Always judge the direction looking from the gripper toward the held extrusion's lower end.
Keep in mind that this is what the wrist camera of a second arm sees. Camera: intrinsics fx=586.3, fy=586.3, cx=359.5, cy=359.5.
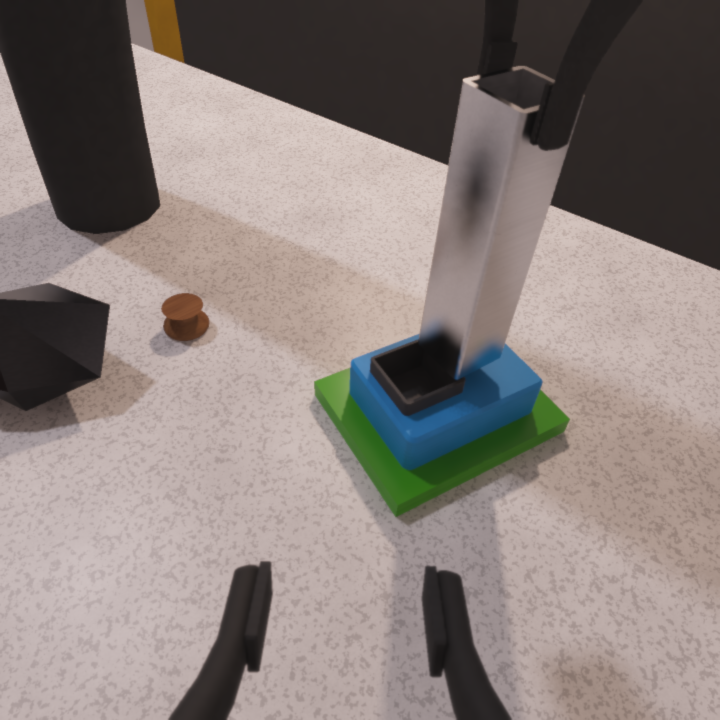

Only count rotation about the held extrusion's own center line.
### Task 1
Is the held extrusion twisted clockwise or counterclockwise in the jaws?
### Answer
Counterclockwise
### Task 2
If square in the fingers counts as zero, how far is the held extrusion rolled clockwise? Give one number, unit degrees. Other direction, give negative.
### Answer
-14.0
